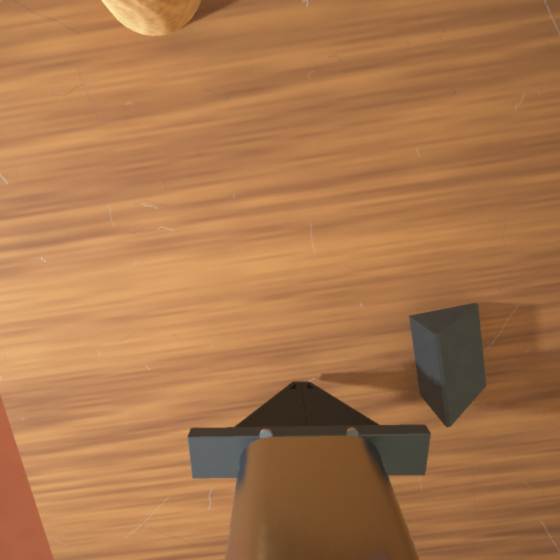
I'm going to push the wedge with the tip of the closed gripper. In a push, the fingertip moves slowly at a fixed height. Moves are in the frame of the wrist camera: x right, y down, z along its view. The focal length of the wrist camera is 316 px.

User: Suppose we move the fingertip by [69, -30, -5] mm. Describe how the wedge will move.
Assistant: It slides, and turns clockwise by about 40° (seen from above).

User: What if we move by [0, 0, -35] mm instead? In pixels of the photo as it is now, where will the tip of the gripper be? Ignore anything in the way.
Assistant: [306, 410]
